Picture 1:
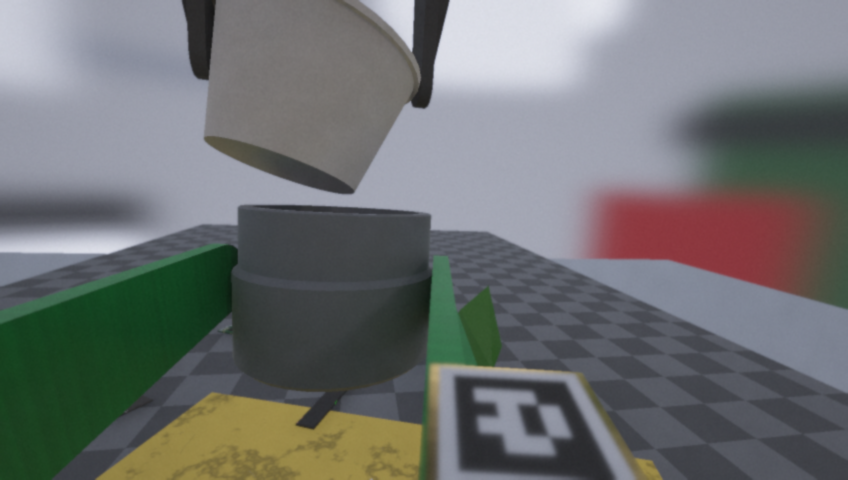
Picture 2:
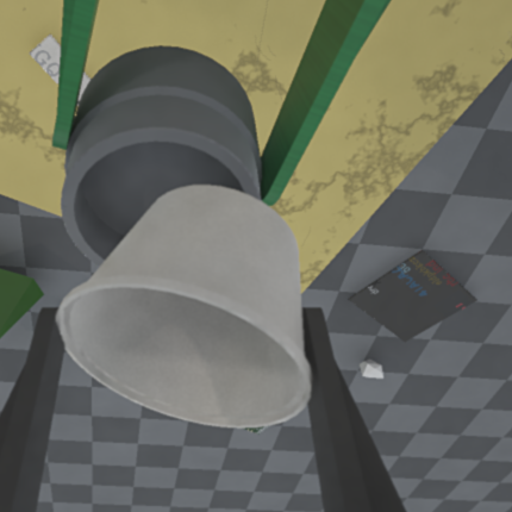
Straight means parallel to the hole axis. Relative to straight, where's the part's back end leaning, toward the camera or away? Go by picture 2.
It's leaning away from the camera.

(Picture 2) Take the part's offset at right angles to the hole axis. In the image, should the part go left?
Yes

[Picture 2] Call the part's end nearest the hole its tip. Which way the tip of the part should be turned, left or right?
It should be turned to the left.
